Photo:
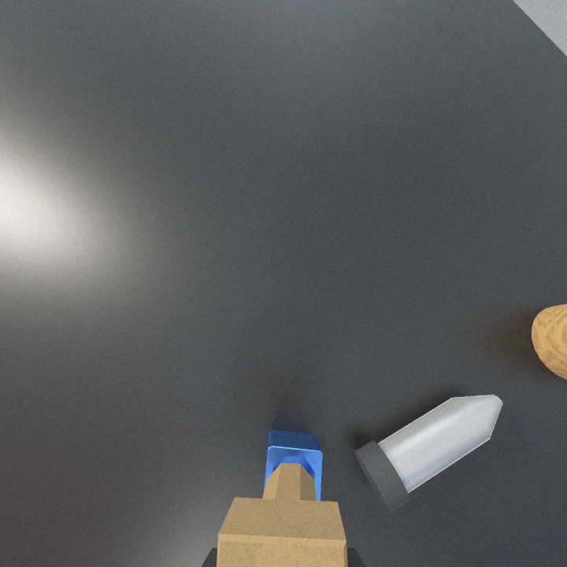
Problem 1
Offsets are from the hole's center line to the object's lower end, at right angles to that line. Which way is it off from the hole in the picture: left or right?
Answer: Left
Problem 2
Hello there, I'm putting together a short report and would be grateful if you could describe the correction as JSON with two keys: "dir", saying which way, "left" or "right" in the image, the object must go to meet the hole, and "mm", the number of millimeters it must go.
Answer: {"dir": "right", "mm": 1.8}
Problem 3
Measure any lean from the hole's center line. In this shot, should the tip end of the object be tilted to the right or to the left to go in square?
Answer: It should be tilted to the left.
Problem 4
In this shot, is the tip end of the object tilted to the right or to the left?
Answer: It's tilted to the right.
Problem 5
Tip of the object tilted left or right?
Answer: Right
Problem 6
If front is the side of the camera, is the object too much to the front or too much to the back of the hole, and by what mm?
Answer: Too much to the front, 5.5 mm.
